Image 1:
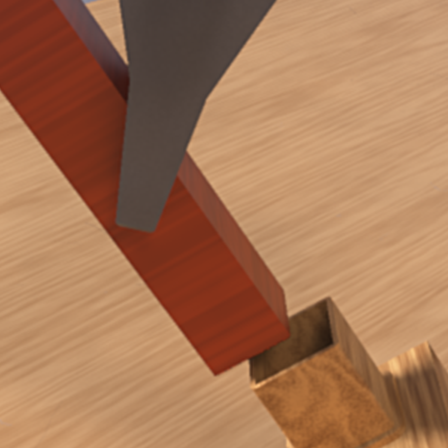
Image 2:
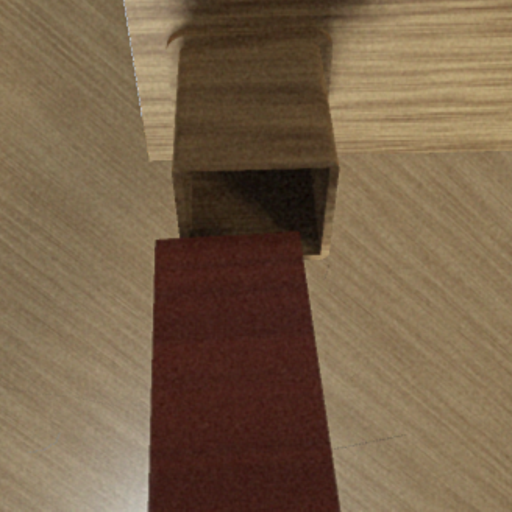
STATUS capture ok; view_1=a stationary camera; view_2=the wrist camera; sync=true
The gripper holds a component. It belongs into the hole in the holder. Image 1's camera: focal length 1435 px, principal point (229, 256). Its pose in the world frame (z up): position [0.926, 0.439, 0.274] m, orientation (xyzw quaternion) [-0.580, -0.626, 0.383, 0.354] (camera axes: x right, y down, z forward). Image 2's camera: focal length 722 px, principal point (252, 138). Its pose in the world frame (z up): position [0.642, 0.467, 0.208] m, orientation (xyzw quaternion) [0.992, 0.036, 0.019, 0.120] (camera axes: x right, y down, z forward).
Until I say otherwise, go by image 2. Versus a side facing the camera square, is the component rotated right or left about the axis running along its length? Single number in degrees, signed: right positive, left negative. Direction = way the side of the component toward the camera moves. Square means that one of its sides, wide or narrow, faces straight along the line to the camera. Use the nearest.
1

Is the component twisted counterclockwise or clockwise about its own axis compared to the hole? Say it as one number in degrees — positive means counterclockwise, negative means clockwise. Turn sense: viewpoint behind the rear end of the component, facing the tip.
0

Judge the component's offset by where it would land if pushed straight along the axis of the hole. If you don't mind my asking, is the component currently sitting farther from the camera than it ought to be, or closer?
farther

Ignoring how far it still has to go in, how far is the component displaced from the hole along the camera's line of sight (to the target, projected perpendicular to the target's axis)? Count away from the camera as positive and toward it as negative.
+7.8 mm

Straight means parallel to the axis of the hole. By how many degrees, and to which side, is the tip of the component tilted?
2° to the left

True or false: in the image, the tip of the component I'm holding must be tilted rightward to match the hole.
True

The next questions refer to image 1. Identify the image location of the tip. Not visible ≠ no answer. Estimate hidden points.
(251, 334)

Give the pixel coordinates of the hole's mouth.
(291, 341)

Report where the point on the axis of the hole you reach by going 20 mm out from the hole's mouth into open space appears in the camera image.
(245, 275)

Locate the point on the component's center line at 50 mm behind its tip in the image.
(130, 166)

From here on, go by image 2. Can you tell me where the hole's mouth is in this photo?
(255, 216)

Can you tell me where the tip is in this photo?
(229, 273)

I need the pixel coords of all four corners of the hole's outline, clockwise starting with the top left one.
(181, 171), (330, 167), (320, 254), (190, 258)

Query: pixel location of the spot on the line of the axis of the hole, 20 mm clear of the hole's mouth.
(262, 343)

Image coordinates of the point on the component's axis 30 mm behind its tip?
(241, 487)

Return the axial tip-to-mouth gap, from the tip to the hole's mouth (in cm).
0.43 cm

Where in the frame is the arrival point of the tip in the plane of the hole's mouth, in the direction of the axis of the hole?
(228, 249)

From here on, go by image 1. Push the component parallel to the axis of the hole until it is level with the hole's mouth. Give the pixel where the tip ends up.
(261, 348)

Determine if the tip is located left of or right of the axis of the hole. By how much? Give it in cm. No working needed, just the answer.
left, 0.65 cm

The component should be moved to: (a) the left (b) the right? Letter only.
b

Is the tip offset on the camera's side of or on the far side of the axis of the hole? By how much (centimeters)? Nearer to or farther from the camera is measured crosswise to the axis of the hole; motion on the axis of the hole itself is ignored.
far side, 0.59 cm

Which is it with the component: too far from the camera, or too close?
Too far from the camera, 5.9 mm.
